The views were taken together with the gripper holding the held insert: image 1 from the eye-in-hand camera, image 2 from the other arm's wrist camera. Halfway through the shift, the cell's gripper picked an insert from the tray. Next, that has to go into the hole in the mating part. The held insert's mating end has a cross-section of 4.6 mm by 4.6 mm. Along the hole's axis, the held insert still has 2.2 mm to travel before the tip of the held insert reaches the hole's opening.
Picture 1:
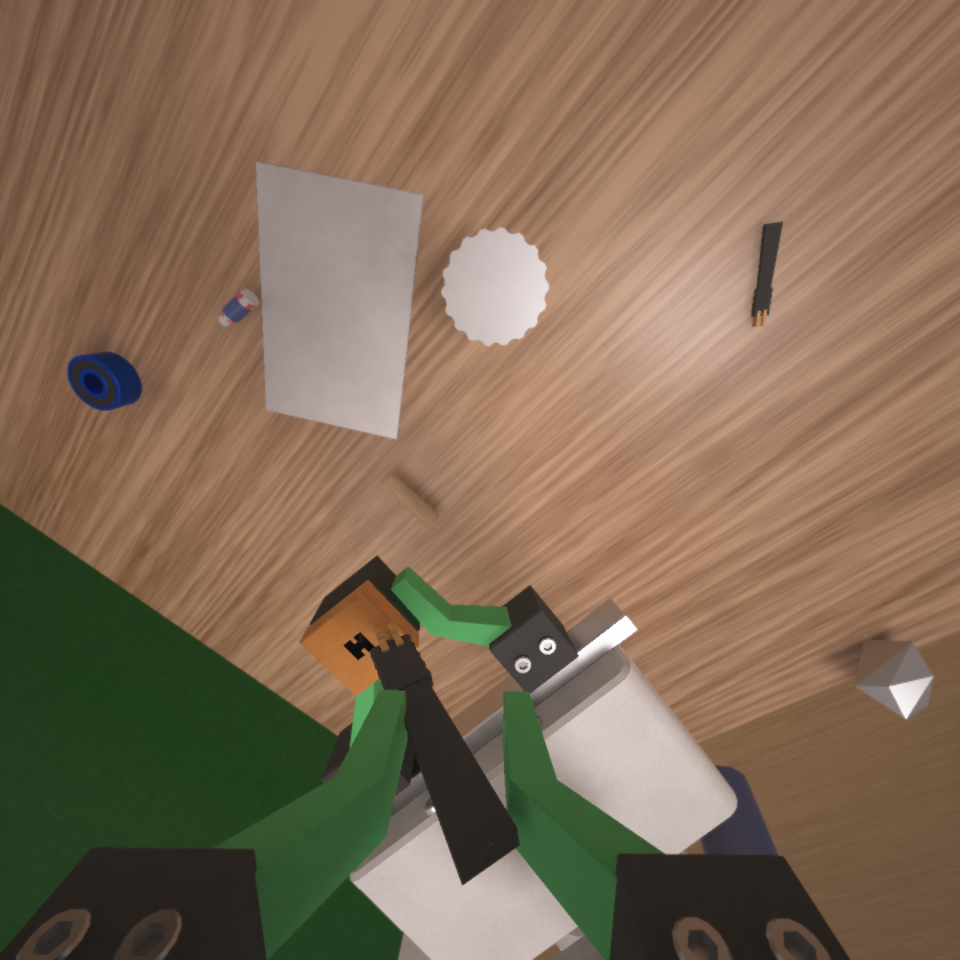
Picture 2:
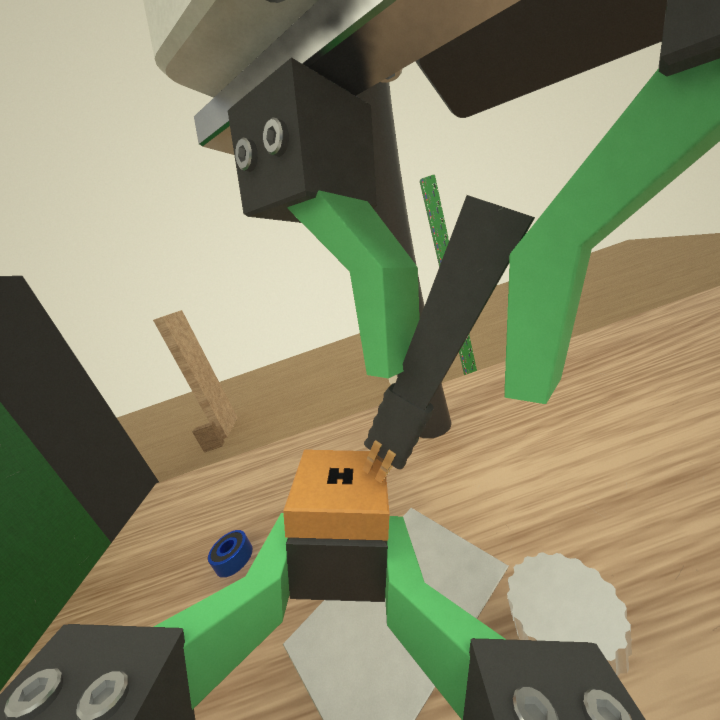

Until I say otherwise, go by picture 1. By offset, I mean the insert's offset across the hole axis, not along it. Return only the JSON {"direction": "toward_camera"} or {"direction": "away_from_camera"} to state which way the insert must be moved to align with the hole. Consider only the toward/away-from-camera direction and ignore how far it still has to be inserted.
{"direction": "away_from_camera"}
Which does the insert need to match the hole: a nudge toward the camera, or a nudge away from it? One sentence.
It needs a nudge away from the camera.
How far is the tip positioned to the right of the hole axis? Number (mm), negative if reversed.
5
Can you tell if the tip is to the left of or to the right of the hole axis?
right
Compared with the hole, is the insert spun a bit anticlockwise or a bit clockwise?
clockwise
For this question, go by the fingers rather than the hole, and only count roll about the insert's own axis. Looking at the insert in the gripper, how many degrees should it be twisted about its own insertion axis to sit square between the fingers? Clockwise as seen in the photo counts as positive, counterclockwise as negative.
8°
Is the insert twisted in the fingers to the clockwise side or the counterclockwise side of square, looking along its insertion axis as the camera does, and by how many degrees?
the counterclockwise side, 8 degrees
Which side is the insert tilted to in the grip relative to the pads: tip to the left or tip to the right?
left
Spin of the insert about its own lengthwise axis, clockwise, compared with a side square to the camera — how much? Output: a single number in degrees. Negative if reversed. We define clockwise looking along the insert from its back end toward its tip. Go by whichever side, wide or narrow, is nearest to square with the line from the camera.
10
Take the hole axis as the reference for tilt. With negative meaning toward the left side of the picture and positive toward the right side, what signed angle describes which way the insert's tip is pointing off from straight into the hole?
-21°
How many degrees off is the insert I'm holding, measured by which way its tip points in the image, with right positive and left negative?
-21°
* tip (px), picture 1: x=384, y=634
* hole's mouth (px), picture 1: x=359, y=646
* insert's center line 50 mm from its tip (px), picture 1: x=488, y=851
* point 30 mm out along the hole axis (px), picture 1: x=325, y=754
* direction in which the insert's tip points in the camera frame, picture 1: [-0.45, -0.21, 0.87]
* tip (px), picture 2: x=376, y=469
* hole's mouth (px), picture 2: x=340, y=475
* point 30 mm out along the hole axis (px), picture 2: x=339, y=335
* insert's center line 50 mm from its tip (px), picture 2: x=498, y=210
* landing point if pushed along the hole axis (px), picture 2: x=376, y=478
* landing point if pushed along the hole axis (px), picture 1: x=386, y=628
